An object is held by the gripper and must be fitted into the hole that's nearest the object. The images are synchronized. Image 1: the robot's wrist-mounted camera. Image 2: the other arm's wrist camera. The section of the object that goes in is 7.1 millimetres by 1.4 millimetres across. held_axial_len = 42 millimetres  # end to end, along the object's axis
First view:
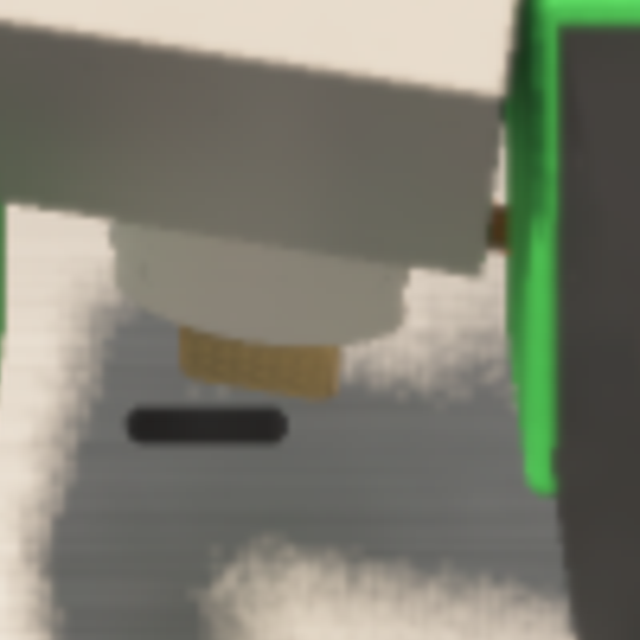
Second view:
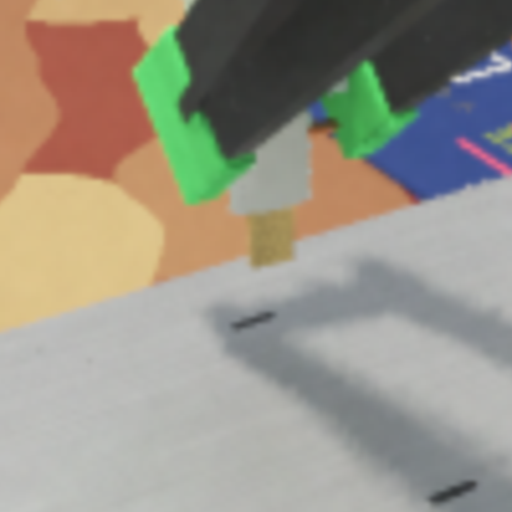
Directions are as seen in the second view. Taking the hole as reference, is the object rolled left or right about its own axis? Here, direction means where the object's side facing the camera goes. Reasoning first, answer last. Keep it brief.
Across its lower end, its midline runs from (249, 267) to (294, 257)
Matched to the hole, that would run from (251, 269) to (292, 256)
So it's rolled about 9° left
=> left
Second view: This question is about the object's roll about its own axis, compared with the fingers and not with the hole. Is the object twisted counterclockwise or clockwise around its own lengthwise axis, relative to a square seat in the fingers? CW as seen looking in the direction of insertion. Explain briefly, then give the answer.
Across its lower end, its midline runs from (249, 267) to (294, 257)
Square in the fingers, that would run from (251, 269) to (292, 256)
So it's rolled about 10° clockwise
=> clockwise
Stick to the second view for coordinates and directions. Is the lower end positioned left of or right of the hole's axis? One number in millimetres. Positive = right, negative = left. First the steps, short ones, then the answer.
Lower end at (272, 262), hole at (254, 320)
Gap along the axis ≈ 9.4 mm
Pushed straight in, it lands at (272, 319)
Its miss has a component of 18.2 px right
Scale that way ≈ 6.88 px/mm
Offset = 18.2 / 6.88 = 2.6 mm
=> 2.6
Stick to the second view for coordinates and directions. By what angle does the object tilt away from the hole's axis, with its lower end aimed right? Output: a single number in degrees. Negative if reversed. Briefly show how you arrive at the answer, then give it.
Lower end at (272, 262)
10 mm back along its center line: (270, 199)
If it were straight, that would be at (271, 199)
The difference has a component of 1.5 px left
At about 7.21 px/mm, that's 1.5 / 7.21 = 0.2 mm
Its tail end leans asin(0.2 / 10) = 1° that way, so its lower end points right
=> 1
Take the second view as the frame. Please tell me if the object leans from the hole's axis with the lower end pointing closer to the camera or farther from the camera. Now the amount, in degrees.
closer, 1°
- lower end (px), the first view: (260, 376)
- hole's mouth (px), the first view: (206, 424)
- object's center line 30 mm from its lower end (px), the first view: (255, 71)
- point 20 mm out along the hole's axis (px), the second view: (252, 197)
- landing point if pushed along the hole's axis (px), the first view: (259, 448)
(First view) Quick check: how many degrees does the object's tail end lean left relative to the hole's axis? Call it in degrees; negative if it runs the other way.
0
